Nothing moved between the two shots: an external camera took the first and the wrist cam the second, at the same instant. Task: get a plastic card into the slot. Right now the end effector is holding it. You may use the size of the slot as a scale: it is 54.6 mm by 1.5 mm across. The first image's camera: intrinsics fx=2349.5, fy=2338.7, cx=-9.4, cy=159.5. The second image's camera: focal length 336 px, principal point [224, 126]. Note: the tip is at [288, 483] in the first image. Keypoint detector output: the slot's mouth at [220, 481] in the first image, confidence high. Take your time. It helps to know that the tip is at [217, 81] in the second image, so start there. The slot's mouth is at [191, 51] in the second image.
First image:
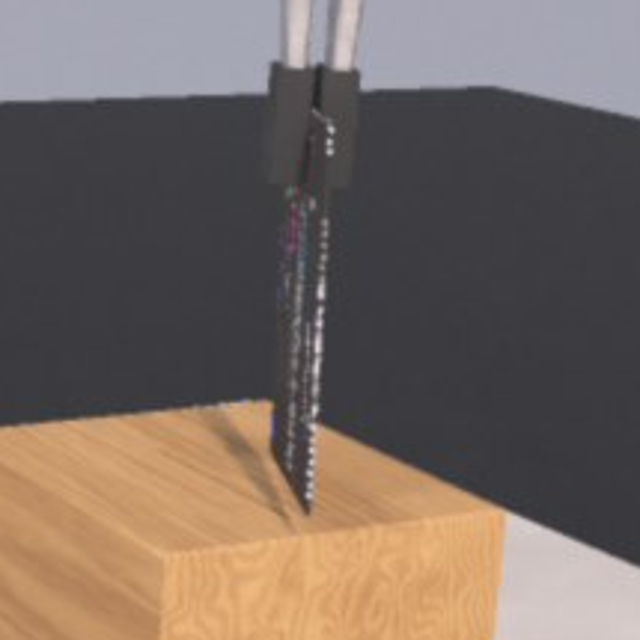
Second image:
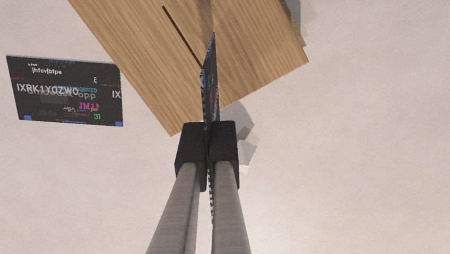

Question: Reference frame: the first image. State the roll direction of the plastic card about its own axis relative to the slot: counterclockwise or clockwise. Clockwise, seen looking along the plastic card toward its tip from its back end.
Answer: clockwise
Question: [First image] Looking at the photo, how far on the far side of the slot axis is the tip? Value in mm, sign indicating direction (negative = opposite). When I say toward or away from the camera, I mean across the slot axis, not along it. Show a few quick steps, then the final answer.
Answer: The first image: tip at [288, 483], slot at [220, 481]
The second image: tip at [217, 81], slot at [191, 51]
Let g be the gap along the axis, d the offset away from the first image's camera, and s the offset to the right in the first image
s ≈ 15.6 mm
In the first image it looks 1.1 mm out along the axis: 0.95 g + 0.3 d = 1.1
In the second image it looks 11.1 mm out along the axis: 0.25 g - 0.94 d - 0.23 s = 11.1
Solving: g = 5.6 mm, d = -14.1 mm
Final answer: -14.1
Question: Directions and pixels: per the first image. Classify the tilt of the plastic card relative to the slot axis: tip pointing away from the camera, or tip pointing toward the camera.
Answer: toward
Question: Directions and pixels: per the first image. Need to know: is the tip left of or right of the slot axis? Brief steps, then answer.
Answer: Tip at [288, 483], slot at [220, 481]
Gap along the axis ≈ 5.6 mm
Pushed straight in, it lands at [286, 507]
Its miss has a component of 68.2 px right
Scale that way ≈ 4.38 px/mm
Offset = 68.2 / 4.38 = 15.6 mm
Final answer: right
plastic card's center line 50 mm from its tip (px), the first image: [301, 267]
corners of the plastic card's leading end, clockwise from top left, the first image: [270, 454], [273, 454], [309, 515], [304, 515]
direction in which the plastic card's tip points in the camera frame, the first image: [-0.04, 0.99, 0.13]
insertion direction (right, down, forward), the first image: [-0.06, 0.98, 0.17]
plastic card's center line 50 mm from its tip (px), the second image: [212, 115]
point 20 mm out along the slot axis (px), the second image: [188, 61]
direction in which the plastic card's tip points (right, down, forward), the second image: [0.01, -0.41, 0.91]
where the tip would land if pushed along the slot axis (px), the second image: [217, 78]
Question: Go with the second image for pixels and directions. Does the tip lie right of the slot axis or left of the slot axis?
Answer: right
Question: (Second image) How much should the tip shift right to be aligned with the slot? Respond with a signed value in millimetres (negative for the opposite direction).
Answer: -16.4
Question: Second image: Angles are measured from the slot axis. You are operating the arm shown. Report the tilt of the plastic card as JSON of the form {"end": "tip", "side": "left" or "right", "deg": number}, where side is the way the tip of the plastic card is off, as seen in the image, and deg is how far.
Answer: {"end": "tip", "side": "right", "deg": 2}
